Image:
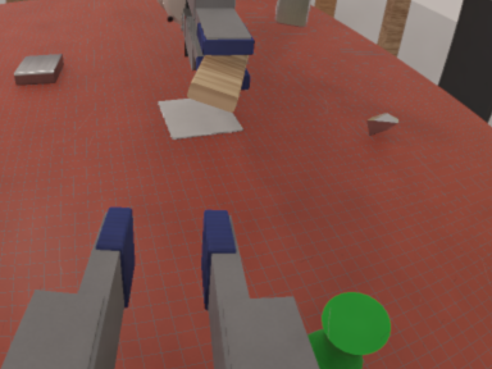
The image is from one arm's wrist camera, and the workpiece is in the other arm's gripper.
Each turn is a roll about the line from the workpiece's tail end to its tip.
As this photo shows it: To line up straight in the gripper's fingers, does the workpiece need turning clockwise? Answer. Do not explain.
no
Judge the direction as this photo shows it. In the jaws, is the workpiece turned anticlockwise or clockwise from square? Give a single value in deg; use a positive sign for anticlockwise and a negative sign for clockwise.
-12.8
